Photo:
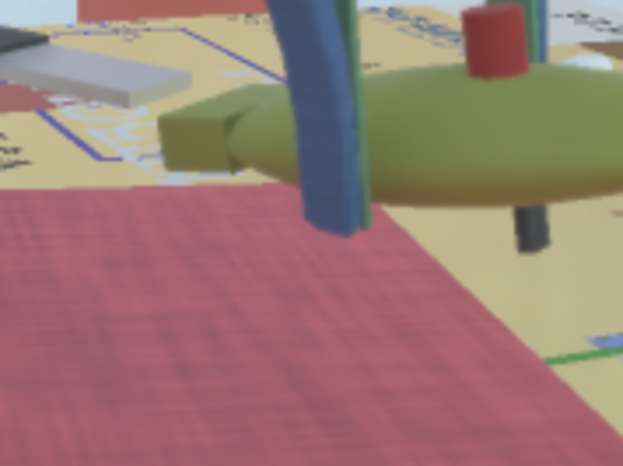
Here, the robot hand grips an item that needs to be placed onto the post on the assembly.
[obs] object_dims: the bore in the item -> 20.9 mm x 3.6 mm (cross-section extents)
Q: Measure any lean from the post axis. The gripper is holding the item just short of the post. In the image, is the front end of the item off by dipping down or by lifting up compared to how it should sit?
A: down
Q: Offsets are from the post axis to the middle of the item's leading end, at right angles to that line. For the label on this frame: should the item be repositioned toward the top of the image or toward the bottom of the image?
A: Top
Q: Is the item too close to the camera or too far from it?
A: Too close
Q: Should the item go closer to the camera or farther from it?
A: Farther
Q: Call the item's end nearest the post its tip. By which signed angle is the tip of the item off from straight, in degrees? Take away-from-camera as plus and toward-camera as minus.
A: +10°
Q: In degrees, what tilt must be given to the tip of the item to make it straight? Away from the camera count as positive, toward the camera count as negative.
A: -10°
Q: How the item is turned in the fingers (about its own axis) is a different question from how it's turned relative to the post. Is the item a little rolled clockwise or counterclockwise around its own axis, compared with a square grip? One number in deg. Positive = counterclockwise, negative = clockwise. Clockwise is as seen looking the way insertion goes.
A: -10
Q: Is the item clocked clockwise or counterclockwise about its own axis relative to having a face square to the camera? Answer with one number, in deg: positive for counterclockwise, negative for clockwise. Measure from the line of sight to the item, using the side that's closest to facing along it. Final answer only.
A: 15
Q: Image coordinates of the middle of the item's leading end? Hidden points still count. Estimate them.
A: [209, 125]
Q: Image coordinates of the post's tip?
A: [161, 90]
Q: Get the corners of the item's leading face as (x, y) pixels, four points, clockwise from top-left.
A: [154, 116], [252, 82], [259, 134], [163, 171]
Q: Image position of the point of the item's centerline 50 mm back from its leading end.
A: [448, 132]
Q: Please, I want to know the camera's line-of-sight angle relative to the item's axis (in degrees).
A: 49 degrees
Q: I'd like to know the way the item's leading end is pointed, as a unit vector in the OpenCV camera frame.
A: [-0.70, -0.01, 0.71]
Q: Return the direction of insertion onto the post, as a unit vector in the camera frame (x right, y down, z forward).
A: [-0.79, -0.18, 0.58]
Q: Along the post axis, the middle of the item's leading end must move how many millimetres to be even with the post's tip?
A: 15.3 mm
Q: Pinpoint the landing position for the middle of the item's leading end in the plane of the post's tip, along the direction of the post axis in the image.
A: [140, 110]
